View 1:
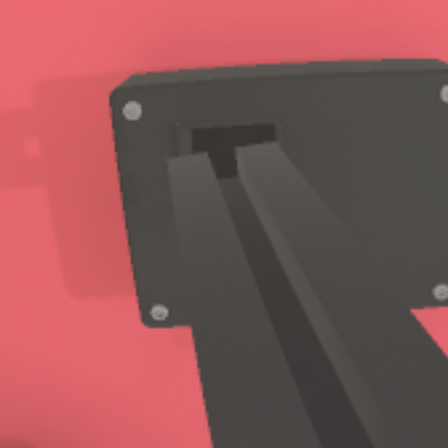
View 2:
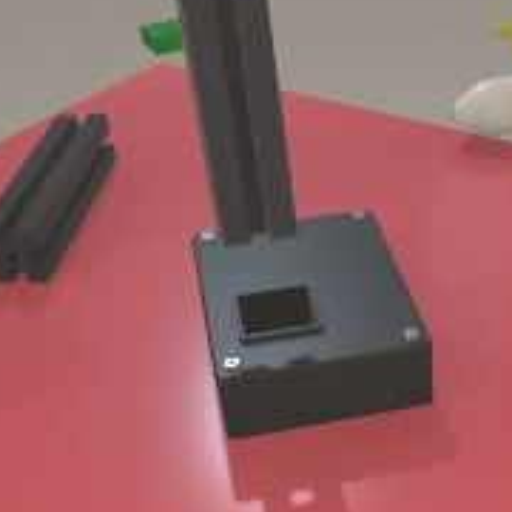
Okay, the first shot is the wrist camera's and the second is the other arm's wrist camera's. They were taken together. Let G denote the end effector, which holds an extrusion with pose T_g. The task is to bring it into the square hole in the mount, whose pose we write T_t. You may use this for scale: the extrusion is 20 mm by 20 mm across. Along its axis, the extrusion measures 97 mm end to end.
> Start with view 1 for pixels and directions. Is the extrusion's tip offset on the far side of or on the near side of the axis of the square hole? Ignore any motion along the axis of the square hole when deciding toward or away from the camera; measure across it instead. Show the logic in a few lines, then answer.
View 1: leading end at [228, 201], square hole at [232, 172]
View 2: leading end at [255, 229], square hole at [276, 309]
Let g be the gap along the axis, d the offset away from view 1's camera, and s the offset to the right in view 1
s ≈ -0.3 mm
In view 1 it looks 5.4 mm out along the axis: 0.29 g + 0.96 d = 5.4
In view 2 it looks 22.5 mm out along the axis: 0.83 g - 0.06 d + 0.55 s = 22.5
Solving: g = 27.1 mm, d = -2.6 mm
Answer: Near side
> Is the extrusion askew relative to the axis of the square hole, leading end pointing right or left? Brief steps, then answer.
Leading end at [228, 201]
50 mm back along its center line: [283, 340]
If it were straight, that would be at [215, 345]
The difference has a component of 67.5 px right
At about 8.6 px/mm, that's 67.5 / 8.6 = 7.8 mm
Its back end leans asin(7.8 / 50) = 9° that way, so its leading end points left
Answer: Left
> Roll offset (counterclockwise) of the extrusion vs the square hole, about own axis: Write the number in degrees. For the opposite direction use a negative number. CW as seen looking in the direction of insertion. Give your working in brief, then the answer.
Across its leading end, its midline runs from [175, 210] to [280, 192]
Matched to the square hole, that would run from [175, 207] to [280, 195]
So it's rolled about 3° counterclockwise
Answer: 3
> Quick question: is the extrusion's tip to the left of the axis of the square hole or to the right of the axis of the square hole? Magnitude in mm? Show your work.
Leading end at [228, 201], square hole at [232, 172]
Gap along the axis ≈ 26.9 mm
Pushed straight in, it lands at [232, 161]
Its miss has a component of 1.2 px left
Scale that way ≈ 4.39 px/mm
Offset = 1.2 / 4.39 = 0.3 mm
Answer: 0.3 mm left
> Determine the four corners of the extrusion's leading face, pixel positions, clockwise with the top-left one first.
[166, 158], [274, 141], [285, 240], [184, 258]
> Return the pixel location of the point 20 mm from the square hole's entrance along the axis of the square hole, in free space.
[229, 201]
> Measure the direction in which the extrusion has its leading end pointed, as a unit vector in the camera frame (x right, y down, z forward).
[-0.26, -0.35, 0.90]
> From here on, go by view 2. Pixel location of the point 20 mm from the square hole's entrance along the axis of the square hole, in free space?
[267, 250]
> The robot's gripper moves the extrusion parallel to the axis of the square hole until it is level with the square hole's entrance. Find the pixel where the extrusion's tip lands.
[267, 310]
